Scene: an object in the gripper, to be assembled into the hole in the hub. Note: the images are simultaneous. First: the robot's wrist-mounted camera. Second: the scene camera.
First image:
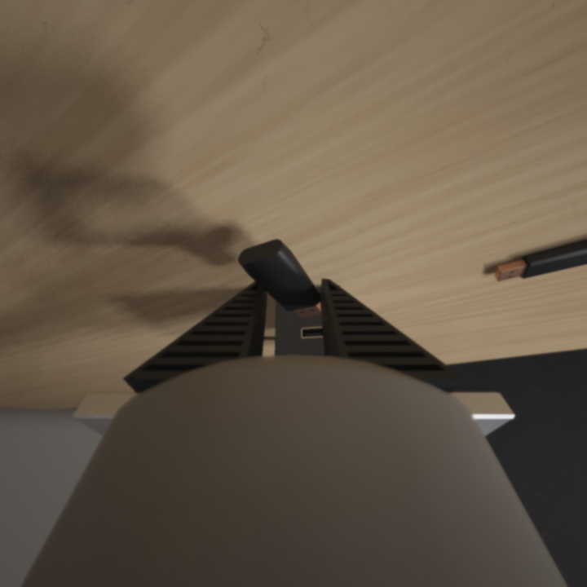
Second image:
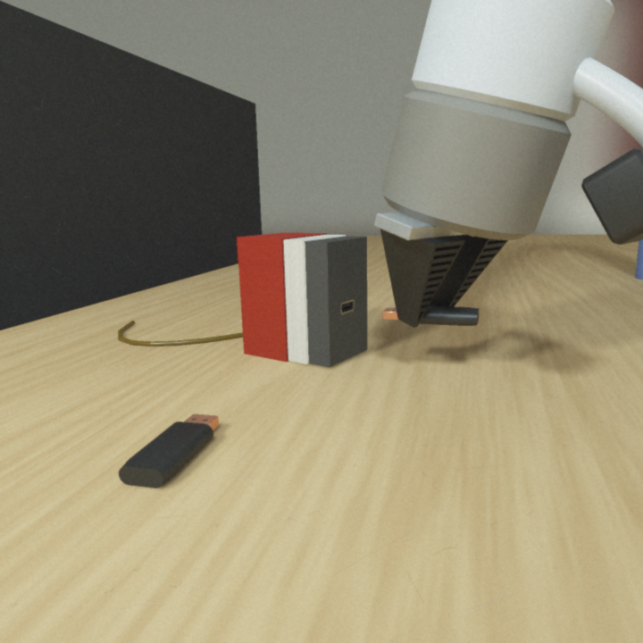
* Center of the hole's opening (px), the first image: (312, 332)
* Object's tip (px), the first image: (311, 311)
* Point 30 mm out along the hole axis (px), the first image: (308, 309)
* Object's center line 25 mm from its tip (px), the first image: (290, 288)
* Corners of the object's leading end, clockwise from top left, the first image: (300, 310), (322, 305), (323, 313), (300, 318)
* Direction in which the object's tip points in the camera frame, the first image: [0.41, 0.46, 0.79]
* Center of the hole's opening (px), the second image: (347, 306)
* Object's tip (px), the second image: (384, 313)
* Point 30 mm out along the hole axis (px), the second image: (393, 312)
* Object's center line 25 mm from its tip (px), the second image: (429, 314)
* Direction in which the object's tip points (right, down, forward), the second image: [-0.94, -0.04, 0.34]
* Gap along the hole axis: 25 mm
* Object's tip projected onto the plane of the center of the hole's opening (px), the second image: (346, 308)
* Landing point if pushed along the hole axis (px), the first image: (314, 330)

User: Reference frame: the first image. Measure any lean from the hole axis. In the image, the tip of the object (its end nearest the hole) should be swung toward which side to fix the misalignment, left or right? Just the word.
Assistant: left

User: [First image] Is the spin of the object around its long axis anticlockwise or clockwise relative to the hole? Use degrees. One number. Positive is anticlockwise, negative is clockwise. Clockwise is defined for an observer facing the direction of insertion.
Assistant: -0.9

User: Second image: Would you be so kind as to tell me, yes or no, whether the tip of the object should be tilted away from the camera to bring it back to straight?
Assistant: Yes

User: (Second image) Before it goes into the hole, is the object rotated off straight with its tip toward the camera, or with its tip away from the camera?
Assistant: It's rotated with its tip toward the camera.
